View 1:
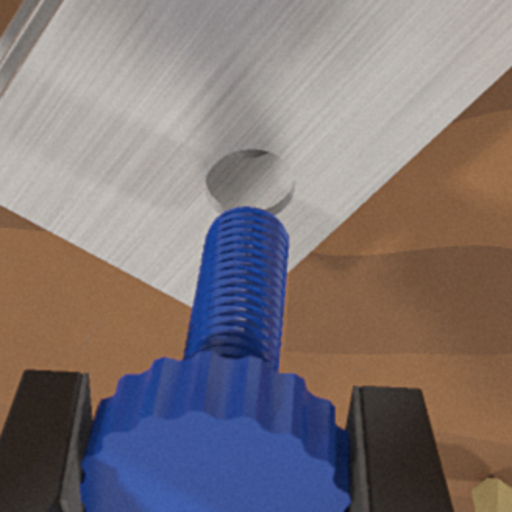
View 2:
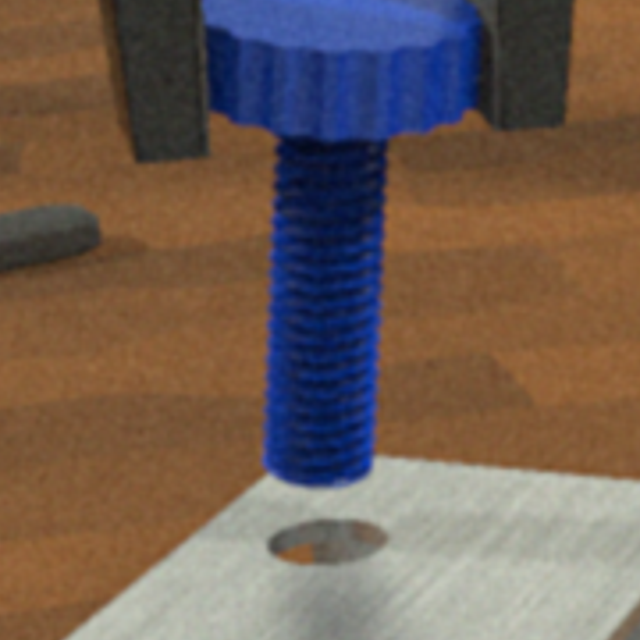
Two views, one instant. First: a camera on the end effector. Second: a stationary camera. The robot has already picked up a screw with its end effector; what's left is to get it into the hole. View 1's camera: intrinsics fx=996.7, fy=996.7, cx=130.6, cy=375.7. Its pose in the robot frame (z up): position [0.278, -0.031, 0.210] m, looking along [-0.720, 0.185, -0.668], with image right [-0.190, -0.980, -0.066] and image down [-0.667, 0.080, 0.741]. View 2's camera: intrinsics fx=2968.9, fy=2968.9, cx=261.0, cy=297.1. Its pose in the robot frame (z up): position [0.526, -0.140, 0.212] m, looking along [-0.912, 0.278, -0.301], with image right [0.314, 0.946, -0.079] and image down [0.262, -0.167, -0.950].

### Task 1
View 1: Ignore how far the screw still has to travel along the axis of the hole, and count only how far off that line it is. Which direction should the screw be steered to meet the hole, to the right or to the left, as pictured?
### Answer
It should be steered to the right.
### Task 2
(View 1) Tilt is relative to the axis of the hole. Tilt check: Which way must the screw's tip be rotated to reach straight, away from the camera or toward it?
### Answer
The tip must be rotated 6° toward the camera.
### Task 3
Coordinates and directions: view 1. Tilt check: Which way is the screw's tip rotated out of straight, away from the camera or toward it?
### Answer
The tip is rotated 6° away from the camera.
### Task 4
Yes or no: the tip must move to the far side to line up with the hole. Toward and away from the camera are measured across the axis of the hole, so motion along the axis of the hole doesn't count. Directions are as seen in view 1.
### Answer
no
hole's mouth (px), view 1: (249,187)
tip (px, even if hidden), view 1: (247,240)
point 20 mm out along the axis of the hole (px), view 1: (251,256)
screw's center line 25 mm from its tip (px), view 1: (236,323)
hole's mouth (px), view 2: (327,541)
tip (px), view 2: (318,466)
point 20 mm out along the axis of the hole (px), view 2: (317,406)
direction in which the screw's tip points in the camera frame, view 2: [-0.03, 0.92, 0.38]
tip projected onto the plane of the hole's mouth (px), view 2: (323,527)
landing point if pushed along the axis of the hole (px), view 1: (246,209)
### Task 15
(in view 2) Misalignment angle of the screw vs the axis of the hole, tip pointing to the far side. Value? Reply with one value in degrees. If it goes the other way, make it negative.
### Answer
5
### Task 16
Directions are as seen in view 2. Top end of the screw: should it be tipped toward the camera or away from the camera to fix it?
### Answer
away
